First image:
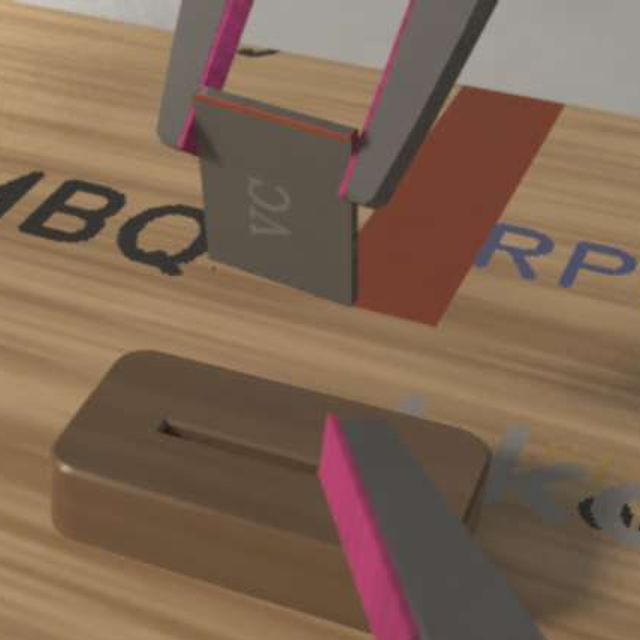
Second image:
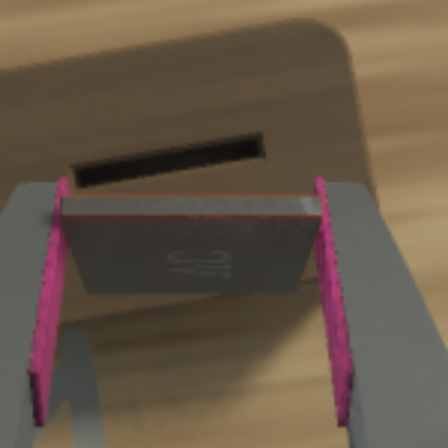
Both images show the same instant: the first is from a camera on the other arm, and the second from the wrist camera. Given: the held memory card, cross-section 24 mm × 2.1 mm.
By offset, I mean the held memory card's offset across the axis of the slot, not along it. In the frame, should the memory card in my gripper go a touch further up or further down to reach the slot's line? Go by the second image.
up

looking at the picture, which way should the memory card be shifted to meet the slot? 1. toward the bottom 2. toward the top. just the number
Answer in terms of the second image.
2

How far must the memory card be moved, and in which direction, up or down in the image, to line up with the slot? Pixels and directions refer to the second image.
15.4 mm up

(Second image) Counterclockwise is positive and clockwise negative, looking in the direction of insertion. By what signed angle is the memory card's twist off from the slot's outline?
-10°

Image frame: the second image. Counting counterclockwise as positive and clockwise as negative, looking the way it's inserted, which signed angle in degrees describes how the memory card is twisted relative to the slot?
-10°

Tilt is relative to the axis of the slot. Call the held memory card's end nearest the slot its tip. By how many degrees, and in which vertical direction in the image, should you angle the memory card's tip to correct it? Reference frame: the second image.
14° up

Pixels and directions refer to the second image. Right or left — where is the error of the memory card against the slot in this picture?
Right

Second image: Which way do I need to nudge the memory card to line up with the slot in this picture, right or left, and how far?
Left, 3.2 mm
